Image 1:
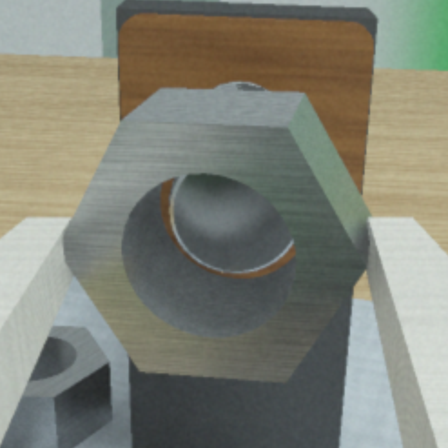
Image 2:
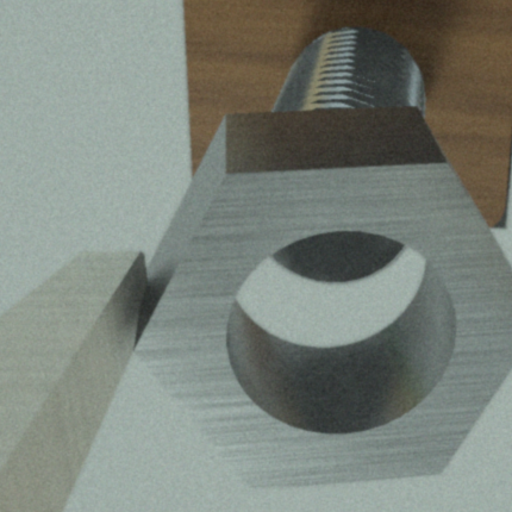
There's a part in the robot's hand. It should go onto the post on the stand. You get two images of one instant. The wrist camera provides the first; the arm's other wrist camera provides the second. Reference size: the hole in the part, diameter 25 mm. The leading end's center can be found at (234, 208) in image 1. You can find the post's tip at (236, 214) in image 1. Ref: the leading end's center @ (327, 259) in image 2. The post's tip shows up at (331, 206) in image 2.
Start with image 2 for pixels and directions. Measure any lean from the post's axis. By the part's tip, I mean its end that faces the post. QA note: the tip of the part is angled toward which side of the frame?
Left
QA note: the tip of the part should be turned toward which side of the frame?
Right
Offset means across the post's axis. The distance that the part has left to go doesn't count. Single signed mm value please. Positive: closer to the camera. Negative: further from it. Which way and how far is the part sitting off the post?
-4
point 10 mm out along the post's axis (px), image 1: (235, 236)
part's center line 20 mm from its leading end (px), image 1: (208, 257)
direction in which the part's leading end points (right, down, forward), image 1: [0.14, -0.40, 0.90]
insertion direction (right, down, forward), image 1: [-0.02, -0.41, 0.91]
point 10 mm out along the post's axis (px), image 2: (324, 236)
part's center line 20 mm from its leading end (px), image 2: (342, 335)
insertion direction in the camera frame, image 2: [0.02, -0.45, 0.89]
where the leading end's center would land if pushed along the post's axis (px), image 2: (332, 234)
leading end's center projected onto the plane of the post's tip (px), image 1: (235, 192)
